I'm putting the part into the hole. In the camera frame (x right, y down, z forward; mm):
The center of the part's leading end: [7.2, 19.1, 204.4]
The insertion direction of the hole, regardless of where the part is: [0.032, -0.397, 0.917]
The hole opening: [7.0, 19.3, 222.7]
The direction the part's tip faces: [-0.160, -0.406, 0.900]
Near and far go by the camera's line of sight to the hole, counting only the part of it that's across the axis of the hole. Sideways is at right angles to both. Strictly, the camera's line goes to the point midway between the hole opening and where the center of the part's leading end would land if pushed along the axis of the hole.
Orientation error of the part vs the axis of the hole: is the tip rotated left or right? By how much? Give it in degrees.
left, 11 degrees
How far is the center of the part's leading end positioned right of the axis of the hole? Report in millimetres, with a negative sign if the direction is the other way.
+1
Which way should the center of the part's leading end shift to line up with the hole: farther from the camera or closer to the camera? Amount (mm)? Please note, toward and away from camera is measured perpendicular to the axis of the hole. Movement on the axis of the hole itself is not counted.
farther, 7 mm
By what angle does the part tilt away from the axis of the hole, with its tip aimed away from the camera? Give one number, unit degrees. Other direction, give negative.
-1
